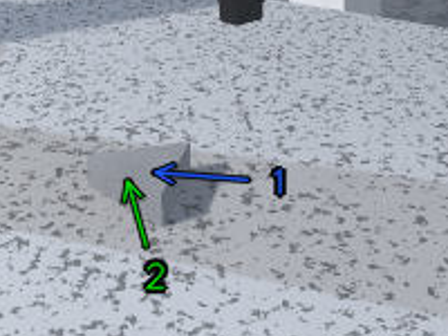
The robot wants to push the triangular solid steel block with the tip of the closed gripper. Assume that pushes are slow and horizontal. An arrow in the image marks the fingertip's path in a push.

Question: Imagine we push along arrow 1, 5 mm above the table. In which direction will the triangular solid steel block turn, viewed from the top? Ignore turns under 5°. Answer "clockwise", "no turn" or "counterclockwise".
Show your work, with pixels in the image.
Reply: The push goes from (248, 179) to (155, 172).
In the image, it goes mostly left.
The center of mass is at (146, 178). Projected to the push's height, it's at (146, 183).
The push's line passes above the center of mass.
Pushing left, above the center of mass, turns it counterclockwise.
Answer: counterclockwise
